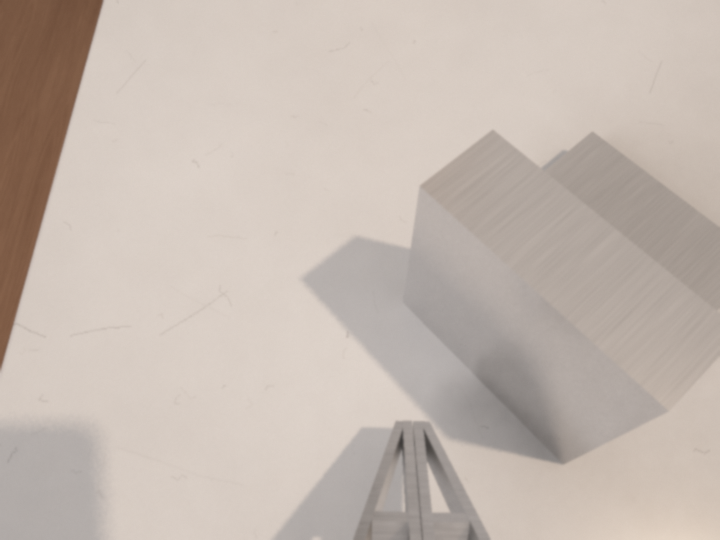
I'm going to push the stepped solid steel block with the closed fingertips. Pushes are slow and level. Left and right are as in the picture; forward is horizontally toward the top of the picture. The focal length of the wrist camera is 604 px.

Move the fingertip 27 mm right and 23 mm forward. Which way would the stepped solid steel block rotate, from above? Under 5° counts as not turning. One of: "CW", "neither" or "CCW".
neither

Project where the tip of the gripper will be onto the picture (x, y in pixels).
(518, 333)

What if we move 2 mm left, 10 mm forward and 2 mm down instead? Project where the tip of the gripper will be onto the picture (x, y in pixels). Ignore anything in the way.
(401, 390)
